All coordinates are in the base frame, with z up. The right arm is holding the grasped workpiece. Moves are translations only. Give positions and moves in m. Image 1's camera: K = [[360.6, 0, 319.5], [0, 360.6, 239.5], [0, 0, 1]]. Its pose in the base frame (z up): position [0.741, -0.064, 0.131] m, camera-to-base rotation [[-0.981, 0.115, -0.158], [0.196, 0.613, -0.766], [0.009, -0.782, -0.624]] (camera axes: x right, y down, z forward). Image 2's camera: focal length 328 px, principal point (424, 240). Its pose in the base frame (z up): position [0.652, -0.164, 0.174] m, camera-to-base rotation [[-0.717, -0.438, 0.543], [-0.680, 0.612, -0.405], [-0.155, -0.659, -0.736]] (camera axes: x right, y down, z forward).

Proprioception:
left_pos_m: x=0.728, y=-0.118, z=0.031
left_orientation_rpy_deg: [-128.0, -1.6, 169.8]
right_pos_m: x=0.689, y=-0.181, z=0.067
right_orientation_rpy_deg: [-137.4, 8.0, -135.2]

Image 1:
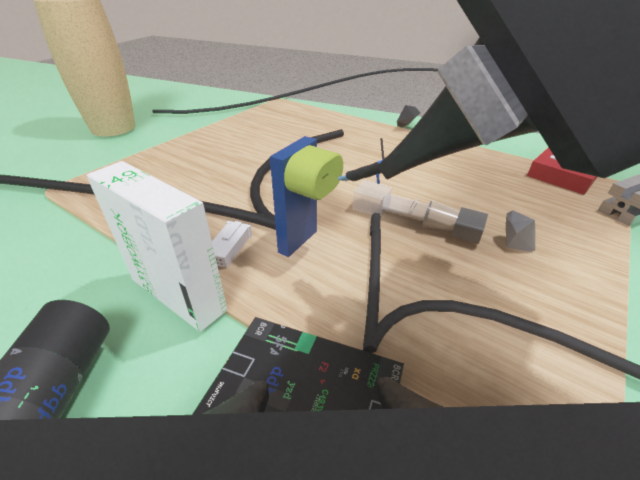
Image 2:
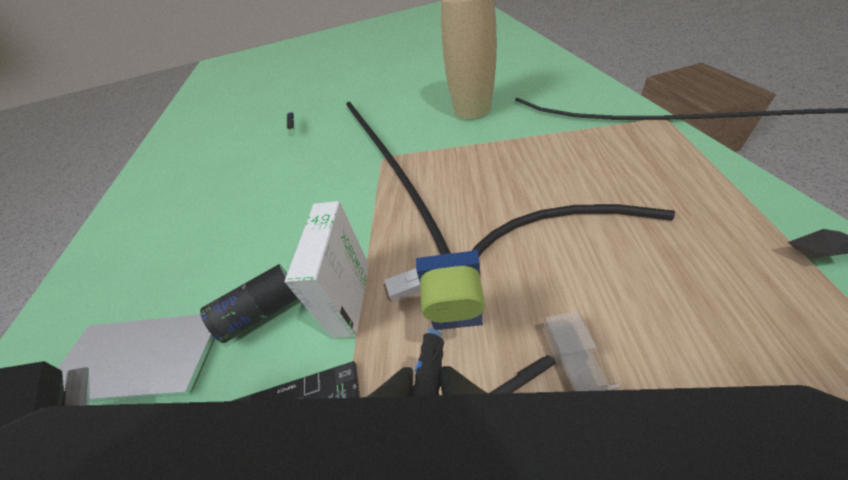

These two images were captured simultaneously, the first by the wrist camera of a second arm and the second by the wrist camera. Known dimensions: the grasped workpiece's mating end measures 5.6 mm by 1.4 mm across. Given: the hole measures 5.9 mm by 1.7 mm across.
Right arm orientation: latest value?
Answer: [-137.4, 8.0, -135.2]

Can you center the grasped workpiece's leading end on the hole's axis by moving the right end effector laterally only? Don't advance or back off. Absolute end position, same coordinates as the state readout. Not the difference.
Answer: x=0.686, y=-0.184, z=0.063
